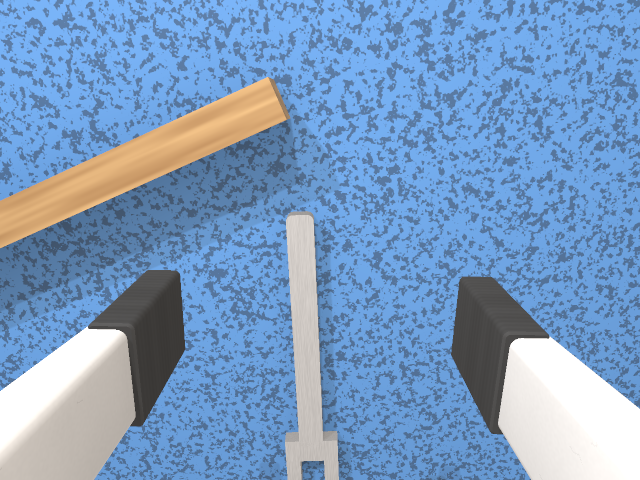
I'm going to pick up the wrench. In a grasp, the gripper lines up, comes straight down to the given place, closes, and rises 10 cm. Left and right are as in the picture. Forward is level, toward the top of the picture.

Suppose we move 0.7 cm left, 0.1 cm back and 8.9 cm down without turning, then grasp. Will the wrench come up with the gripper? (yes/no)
no
